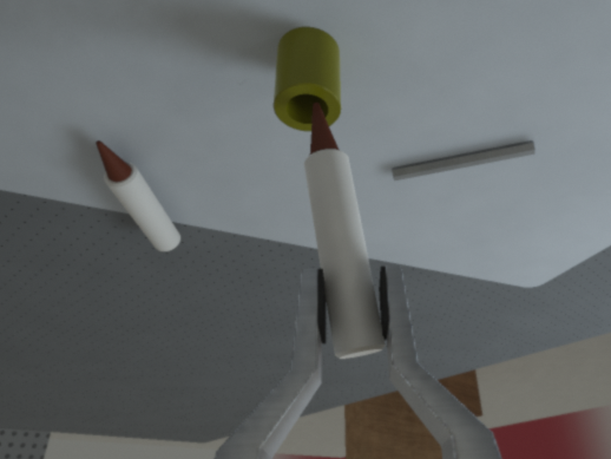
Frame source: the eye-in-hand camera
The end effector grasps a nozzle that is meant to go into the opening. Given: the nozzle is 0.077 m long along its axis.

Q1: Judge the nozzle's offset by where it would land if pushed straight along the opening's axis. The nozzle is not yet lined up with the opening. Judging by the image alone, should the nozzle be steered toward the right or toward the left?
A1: Toward the left
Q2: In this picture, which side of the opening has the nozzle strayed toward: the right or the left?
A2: It has strayed toward the right.
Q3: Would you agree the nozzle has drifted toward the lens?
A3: Yes
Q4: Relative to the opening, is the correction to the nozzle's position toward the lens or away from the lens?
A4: Away from the lens
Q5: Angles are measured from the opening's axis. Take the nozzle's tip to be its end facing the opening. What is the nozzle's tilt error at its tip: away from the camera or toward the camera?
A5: The tip is off by 11° toward the camera.
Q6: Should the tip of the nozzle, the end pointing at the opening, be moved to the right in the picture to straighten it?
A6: Yes
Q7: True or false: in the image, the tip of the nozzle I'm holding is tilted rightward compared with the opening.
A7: False
